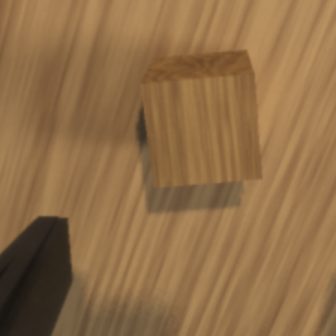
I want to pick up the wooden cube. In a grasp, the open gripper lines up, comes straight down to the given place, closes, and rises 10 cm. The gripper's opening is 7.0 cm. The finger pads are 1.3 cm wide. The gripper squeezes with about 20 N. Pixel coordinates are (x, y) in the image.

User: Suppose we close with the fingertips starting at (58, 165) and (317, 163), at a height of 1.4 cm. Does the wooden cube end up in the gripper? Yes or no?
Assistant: Yes
